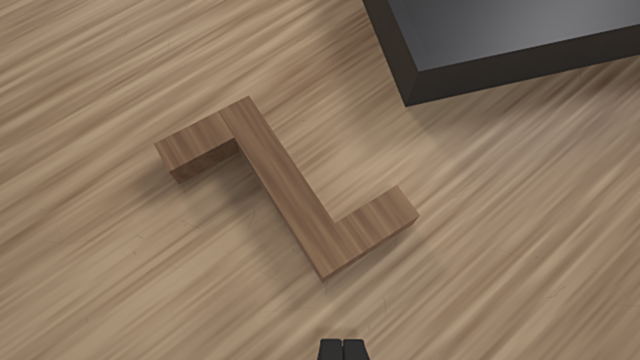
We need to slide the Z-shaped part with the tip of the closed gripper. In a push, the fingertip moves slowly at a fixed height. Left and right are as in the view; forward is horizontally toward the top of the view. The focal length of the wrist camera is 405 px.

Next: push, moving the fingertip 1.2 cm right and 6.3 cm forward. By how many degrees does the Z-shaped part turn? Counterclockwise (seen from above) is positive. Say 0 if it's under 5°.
24
